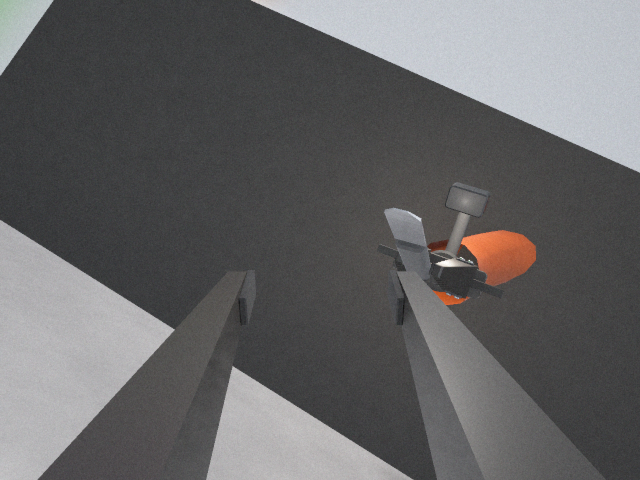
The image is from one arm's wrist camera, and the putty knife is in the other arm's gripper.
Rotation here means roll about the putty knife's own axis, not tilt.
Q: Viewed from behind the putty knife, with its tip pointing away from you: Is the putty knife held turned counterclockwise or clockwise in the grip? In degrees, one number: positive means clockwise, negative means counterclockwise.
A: 5

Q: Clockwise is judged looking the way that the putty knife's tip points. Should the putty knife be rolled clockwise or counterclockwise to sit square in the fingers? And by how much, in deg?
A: counterclockwise, 5°

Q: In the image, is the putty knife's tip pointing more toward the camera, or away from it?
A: toward

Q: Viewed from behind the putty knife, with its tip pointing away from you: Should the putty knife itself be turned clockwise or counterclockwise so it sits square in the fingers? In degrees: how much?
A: counterclockwise, 5°
